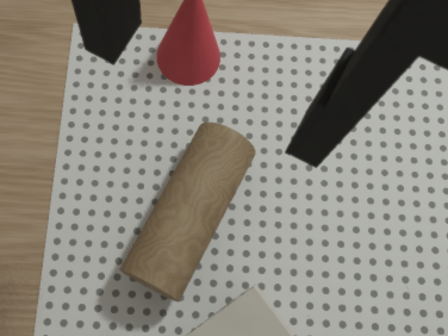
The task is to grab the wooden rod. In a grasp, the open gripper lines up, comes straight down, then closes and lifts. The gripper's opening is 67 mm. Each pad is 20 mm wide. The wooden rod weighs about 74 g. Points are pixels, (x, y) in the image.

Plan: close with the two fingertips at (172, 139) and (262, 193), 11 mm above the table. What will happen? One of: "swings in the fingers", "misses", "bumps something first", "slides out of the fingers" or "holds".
holds
